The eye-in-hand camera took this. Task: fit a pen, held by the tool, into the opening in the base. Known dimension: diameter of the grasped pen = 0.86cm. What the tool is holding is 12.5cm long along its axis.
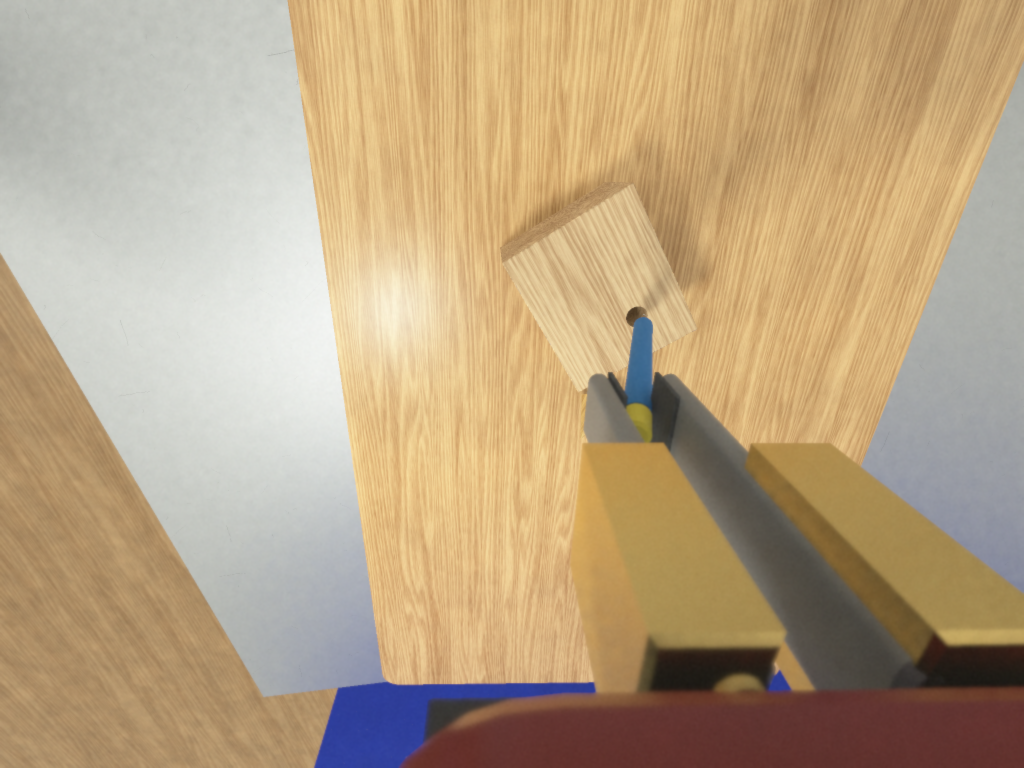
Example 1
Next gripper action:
Swing the pen's rear end 18° to the right, pivoting on its leading end. Shift the pen 3.0 mm to the left and 1.5 mm toward the bottom of the picture. Then push it straight in.
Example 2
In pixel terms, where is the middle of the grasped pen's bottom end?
[643, 315]
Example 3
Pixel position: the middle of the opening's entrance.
[636, 316]
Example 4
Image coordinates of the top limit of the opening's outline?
[638, 306]
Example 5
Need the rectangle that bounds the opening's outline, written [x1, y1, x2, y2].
[626, 306, 647, 327]
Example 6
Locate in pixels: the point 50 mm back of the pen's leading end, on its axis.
[641, 346]
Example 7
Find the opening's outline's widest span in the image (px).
23 px
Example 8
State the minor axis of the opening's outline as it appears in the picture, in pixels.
20 px
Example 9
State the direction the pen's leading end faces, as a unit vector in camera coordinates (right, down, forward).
[0.29, -0.39, 0.87]
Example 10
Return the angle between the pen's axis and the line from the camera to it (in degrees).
15°
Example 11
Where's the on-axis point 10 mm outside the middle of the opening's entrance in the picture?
[642, 322]
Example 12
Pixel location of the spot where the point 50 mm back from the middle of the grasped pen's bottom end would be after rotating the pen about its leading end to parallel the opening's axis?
[681, 348]
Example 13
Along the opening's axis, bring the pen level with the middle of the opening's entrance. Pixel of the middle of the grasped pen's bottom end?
[642, 314]
